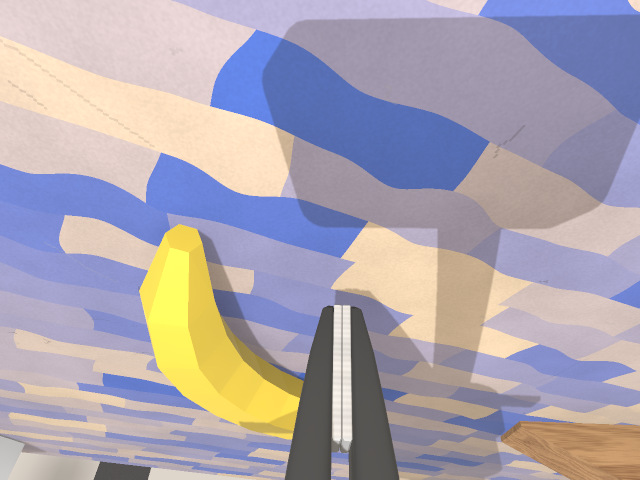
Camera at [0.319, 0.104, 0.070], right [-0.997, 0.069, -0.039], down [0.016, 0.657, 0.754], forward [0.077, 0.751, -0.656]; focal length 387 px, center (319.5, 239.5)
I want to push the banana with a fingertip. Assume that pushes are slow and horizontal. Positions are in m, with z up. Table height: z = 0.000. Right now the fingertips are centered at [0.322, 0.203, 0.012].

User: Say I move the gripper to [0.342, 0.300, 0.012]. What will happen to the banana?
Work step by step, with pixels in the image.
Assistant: The push goes from [341, 314] to [306, 417].
In the image, it goes mostly down.
The center of mass is at [251, 378].
The push's line passes right of the center of mass.
Pushing down, right of the center of mass, turns it clockwise.
Answer: It slides, and turns clockwise by about 15° (seen from above).
